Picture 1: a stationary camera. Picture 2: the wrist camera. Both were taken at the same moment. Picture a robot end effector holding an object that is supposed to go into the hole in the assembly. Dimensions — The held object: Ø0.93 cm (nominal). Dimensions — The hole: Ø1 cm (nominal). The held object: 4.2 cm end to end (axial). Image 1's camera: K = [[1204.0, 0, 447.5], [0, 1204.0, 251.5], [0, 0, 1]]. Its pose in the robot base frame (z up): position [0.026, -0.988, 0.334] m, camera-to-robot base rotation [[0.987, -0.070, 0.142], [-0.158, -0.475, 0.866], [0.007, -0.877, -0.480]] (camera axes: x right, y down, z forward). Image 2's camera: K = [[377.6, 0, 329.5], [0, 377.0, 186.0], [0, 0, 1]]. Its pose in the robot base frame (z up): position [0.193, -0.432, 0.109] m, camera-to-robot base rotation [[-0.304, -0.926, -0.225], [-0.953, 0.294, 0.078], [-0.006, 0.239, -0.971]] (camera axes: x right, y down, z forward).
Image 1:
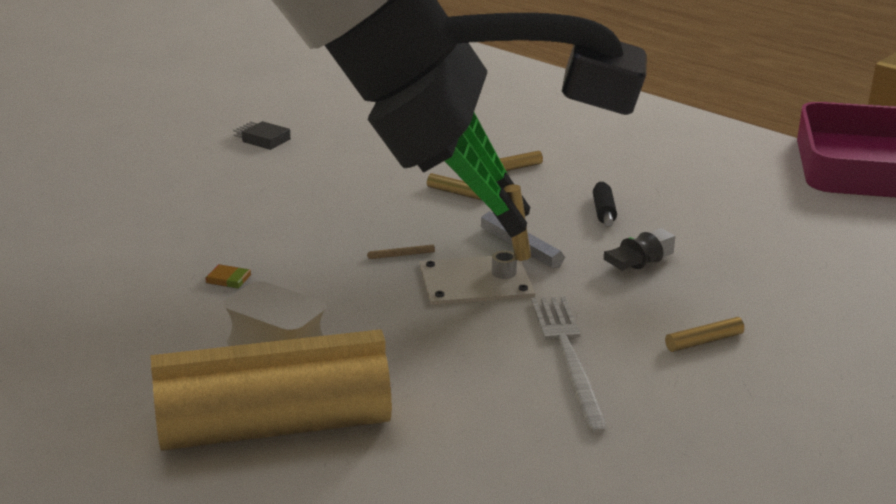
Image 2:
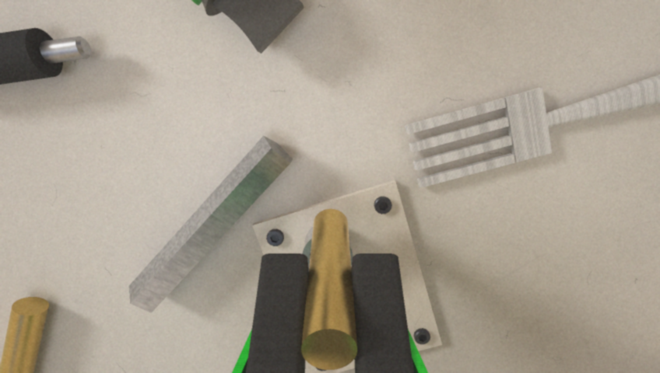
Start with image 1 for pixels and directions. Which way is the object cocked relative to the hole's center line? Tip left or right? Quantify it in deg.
10.1° right
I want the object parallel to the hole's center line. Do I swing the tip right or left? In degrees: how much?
10.1° left
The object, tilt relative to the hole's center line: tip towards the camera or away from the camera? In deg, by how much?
0.9° towards
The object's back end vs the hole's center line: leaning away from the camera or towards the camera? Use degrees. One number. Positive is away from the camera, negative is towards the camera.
0.9
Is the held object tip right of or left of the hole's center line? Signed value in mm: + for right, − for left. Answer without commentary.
10.1
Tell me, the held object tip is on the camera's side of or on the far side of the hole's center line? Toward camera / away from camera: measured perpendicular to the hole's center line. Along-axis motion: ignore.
camera's side
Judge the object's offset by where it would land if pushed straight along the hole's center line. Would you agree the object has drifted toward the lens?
Yes
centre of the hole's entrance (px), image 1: (504, 256)
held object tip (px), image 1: (522, 256)
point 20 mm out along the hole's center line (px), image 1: (505, 224)
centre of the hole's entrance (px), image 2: (327, 257)
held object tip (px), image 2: (330, 224)
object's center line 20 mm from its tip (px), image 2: (330, 269)
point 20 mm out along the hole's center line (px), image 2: (326, 294)
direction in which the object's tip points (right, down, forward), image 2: [0.01, -0.41, 0.91]
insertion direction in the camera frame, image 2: [0.01, -0.24, 0.97]
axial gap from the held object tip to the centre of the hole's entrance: 1.3 mm
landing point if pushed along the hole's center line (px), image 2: (330, 222)
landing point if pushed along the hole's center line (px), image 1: (522, 258)
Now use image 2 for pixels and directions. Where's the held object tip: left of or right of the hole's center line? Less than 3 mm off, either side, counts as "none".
none
